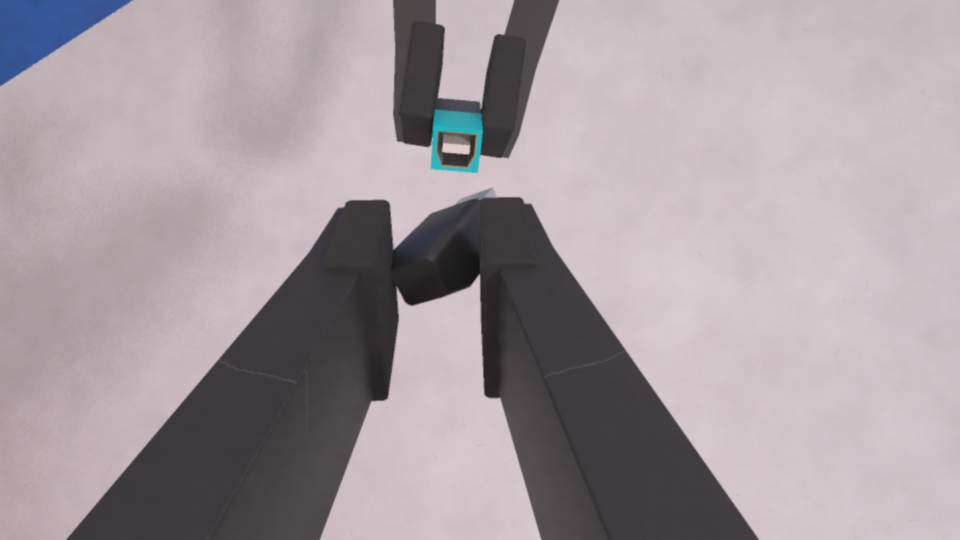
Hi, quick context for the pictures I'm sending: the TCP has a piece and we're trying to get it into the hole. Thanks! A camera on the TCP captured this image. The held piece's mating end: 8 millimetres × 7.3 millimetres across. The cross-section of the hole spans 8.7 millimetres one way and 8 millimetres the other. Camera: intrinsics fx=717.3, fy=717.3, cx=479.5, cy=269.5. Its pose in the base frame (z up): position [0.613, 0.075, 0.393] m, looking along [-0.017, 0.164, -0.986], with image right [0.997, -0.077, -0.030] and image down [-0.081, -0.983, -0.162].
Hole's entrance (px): [456, 149]
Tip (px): [483, 208]
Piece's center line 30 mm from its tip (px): [430, 269]
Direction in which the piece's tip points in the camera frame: [0.32, -0.44, 0.84]
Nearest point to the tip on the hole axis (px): [455, 187]
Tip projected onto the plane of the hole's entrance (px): [481, 168]
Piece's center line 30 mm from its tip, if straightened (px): [488, 277]

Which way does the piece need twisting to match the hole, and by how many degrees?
Clockwise, 31.5°

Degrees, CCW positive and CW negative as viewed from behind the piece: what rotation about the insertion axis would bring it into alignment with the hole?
-31.5°

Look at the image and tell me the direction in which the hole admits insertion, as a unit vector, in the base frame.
[0.00, 0.62, -0.78]

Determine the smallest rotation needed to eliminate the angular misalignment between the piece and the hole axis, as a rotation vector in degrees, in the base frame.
[3, 16, 12]

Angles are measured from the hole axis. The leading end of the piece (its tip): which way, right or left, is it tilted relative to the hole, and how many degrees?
Right, 20.2°

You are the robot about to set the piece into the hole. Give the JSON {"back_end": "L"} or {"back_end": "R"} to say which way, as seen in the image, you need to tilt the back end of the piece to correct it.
{"back_end": "R"}

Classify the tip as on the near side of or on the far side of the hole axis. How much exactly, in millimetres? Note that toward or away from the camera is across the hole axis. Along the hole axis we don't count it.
Far side, 5 mm

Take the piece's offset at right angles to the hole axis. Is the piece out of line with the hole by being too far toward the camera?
No

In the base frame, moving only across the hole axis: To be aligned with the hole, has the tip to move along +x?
No

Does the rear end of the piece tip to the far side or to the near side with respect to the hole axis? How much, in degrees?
Near side, 1.8°

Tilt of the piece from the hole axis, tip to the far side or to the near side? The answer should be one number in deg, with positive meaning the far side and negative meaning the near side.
1.8
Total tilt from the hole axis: 20.3°
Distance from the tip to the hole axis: 8 mm
